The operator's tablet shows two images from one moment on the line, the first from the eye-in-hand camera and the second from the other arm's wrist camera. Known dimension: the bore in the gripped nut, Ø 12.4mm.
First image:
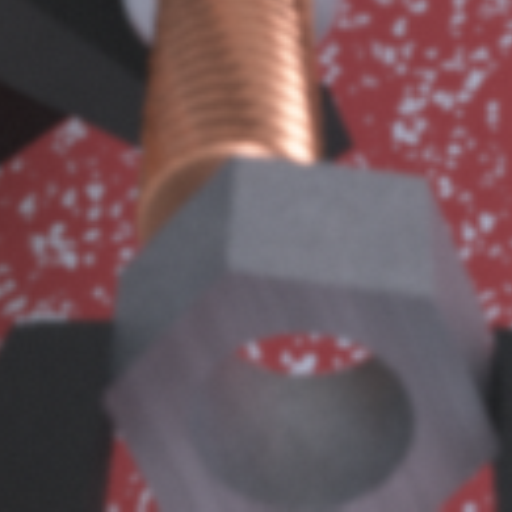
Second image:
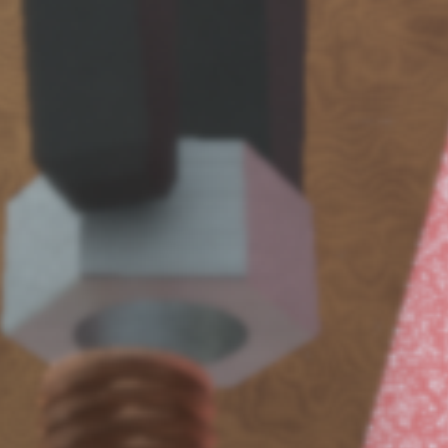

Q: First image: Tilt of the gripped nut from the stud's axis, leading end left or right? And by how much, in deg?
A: 2 degrees right

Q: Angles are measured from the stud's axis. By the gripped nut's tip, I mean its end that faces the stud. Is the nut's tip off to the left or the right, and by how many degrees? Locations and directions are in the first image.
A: The right, 2°

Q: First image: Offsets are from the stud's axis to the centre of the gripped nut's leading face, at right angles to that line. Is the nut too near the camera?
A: No

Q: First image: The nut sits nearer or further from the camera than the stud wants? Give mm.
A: Further, 1 mm.
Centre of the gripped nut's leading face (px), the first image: (304, 292)
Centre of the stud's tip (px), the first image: (231, 226)
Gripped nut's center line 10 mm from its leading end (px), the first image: (302, 421)
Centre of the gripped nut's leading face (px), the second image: (160, 336)
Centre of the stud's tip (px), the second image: (126, 382)
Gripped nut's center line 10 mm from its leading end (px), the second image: (159, 207)
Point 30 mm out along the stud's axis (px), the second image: (126, 14)
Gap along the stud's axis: 5 mm
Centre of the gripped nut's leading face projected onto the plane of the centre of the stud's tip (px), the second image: (161, 406)
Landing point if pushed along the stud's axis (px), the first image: (302, 236)
